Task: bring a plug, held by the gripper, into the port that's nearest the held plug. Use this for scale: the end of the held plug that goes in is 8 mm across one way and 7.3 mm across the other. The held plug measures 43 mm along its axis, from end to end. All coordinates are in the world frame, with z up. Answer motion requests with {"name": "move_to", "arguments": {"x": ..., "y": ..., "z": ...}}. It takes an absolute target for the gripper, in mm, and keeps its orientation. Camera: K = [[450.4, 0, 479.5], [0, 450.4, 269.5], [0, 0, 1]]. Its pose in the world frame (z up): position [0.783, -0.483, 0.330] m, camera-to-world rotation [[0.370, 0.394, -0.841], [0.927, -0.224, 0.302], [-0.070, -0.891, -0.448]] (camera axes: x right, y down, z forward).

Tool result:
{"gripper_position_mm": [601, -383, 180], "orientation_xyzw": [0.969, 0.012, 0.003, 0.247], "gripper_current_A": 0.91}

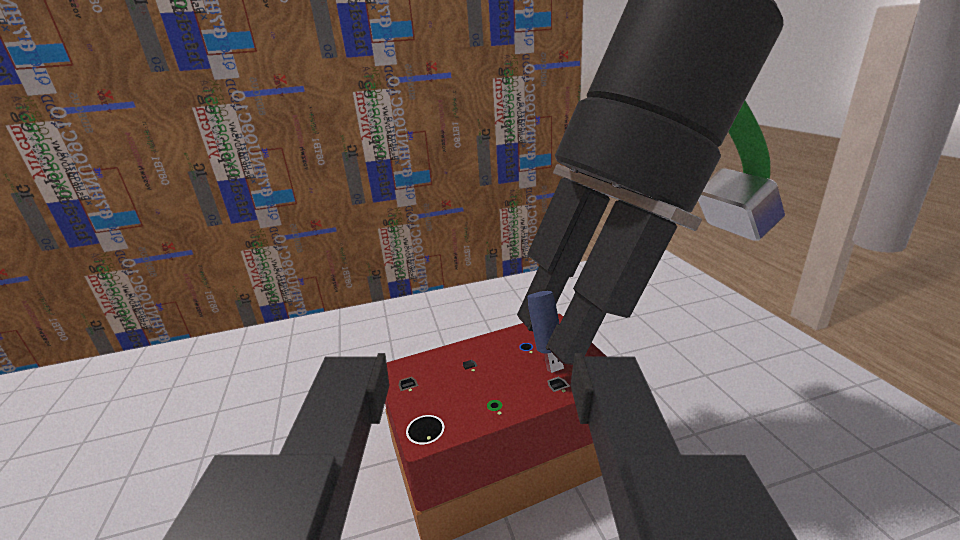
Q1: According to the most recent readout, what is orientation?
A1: [0.969, 0.012, 0.003, 0.247]
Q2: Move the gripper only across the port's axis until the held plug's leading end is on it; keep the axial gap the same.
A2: {"name": "move_to", "arguments": {"x": 601, "y": -381, "z": 180}}
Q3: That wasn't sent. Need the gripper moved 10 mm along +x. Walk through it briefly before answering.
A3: Now at [601, -383, 180]
Move by [10, 0, 0]
x: 601 + 10 = 611
y: -383 + 0 = -383
z: 180 + 0 = 180
So: {"name": "move_to", "arguments": {"x": 611, "y": -383, "z": 180}}
